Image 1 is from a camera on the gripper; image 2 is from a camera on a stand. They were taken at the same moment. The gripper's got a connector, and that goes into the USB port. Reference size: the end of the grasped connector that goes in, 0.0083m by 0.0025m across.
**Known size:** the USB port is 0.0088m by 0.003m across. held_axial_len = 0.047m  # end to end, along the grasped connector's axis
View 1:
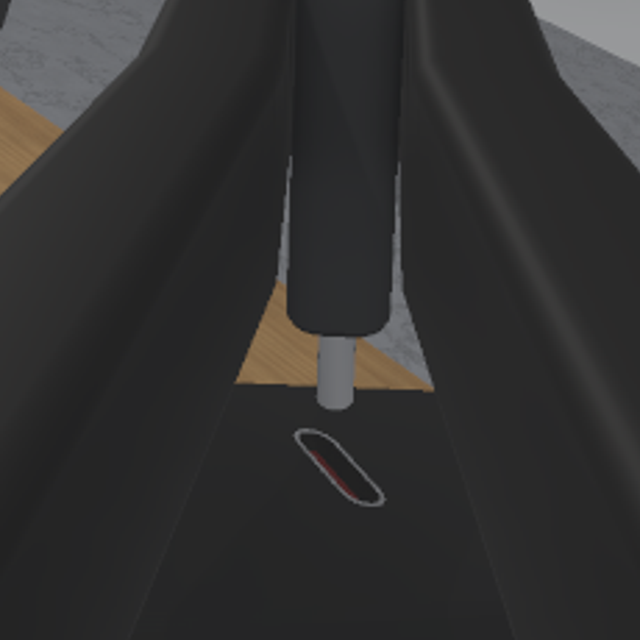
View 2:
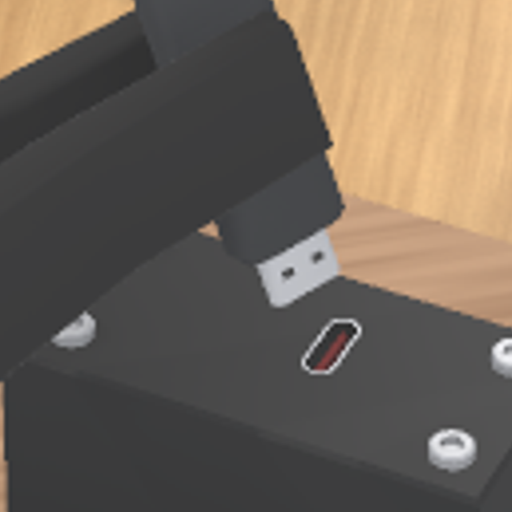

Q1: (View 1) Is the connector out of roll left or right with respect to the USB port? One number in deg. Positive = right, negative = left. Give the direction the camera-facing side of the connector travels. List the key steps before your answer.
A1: Across its tip, its midline runs from (317, 375) to (353, 377)
Matched to the USB port, that would run from (320, 380) to (351, 371)
So it's rolled about 32° left
Answer: -32

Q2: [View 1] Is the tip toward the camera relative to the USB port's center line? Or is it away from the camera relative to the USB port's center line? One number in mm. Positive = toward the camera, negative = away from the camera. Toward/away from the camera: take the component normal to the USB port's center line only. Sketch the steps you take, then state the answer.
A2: View 1: tip at (335, 376), USB port at (338, 466)
View 2: tip at (306, 287), USB port at (331, 346)
Let g be the gap along the axis, d the offset away from view 1's camera, and s the offset to the right in view 1
s ≈ -2.3 mm
In view 1 it looks 5.4 mm out along the axis: 0.91 g + 0.42 d = 5.4
In view 2 it looks -2.8 mm across the axis (right is positive): 0.91 d + 0.41 s = -2.8
Solving: g = 6.9 mm, d = -2.0 mm
Answer: 2.0

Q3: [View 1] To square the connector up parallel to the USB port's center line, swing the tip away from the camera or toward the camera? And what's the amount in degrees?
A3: Toward, 13°

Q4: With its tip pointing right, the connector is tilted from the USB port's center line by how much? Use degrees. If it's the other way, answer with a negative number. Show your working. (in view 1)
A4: Tip at (335, 376)
20 mm back along its center line: (345, 113)
If it were straight, that would be at (429, 109)
The difference has a component of 75.3 px left
At about 14.87 px/mm, that's 75.3 / 14.87 = 5.1 mm
Its back end leans asin(5.1 / 20) = 15° that way, so its tip points right
Answer: 15

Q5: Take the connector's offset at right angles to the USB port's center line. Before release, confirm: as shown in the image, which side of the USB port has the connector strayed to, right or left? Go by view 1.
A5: Left

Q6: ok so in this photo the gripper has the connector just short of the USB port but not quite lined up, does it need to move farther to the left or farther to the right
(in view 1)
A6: farther to the right

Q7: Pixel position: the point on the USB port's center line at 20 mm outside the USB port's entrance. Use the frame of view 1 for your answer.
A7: (430, 206)

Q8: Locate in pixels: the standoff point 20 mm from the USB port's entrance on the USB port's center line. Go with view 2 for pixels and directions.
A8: (334, 198)

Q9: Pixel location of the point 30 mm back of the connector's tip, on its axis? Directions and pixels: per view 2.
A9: (219, 45)

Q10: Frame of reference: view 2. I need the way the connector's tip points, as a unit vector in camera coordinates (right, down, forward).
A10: [0.33, 0.82, 0.48]

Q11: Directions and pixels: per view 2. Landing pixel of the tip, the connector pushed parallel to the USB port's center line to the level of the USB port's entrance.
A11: (305, 337)

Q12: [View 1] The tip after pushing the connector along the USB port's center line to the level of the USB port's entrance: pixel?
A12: (304, 466)

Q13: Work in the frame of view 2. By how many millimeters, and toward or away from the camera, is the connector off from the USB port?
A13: 1.3 mm away from the camera.

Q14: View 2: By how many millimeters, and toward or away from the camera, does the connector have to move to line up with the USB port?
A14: 1.3 mm toward the camera.
